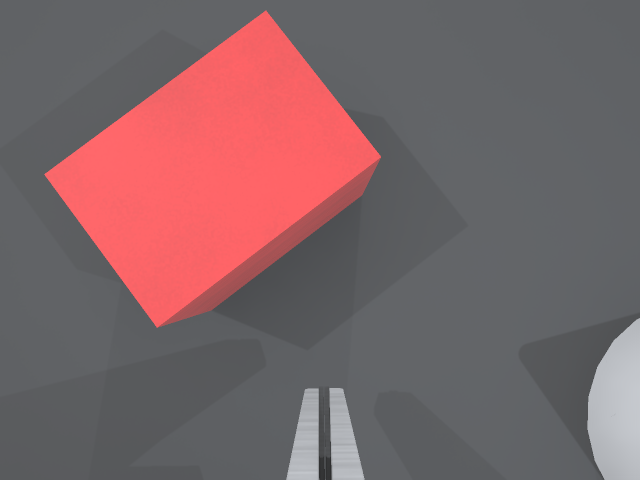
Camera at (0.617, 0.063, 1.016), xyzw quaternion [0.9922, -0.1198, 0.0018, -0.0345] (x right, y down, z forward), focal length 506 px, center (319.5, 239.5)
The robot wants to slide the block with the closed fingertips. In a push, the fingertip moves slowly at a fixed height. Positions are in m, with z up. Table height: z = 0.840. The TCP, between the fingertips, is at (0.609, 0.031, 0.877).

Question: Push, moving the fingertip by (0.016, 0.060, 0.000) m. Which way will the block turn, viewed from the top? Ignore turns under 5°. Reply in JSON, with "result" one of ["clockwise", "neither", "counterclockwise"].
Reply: {"result": "counterclockwise"}

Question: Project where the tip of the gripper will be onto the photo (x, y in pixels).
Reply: (326, 170)

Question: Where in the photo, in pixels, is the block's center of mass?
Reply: (233, 186)
